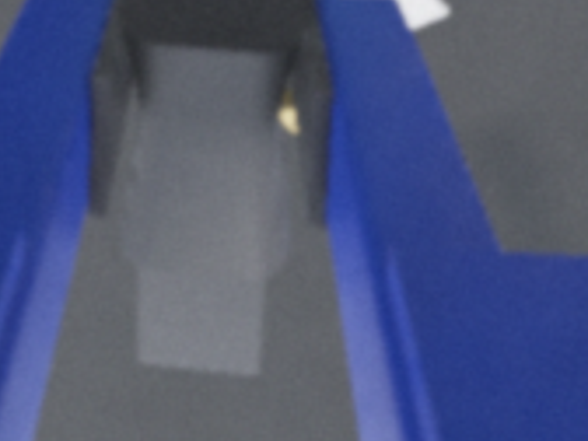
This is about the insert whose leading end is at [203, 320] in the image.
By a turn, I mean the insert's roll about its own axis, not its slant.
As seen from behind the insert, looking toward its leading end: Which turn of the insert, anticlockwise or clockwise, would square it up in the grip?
anticlockwise
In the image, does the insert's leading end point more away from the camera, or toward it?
away
